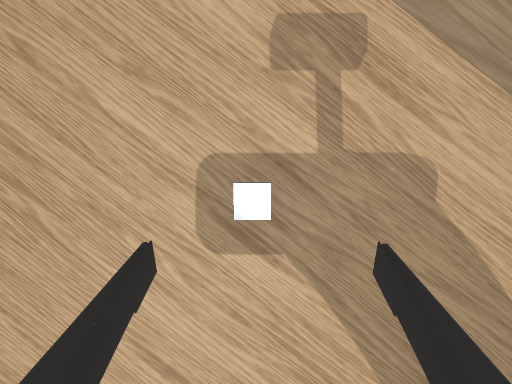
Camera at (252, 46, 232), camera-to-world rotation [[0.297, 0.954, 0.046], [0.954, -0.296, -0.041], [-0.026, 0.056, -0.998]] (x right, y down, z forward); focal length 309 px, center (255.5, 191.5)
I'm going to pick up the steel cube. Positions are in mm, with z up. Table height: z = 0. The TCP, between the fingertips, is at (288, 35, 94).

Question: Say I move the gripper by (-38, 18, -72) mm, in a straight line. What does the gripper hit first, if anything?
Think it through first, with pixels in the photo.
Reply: Path of the gripper's tip: (263, 257) to (273, 168)
Height above the table: 94 mm to 22 mm
Nothing is in the way.
Answer: Nothing

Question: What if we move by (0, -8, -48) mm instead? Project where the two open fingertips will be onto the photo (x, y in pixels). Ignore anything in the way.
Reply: (169, 239) and (333, 240)

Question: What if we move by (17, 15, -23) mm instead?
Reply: (206, 267) and (395, 269)

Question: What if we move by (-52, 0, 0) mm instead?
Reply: (118, 147) and (342, 146)

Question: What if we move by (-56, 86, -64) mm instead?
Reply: (288, 109) and (445, 108)
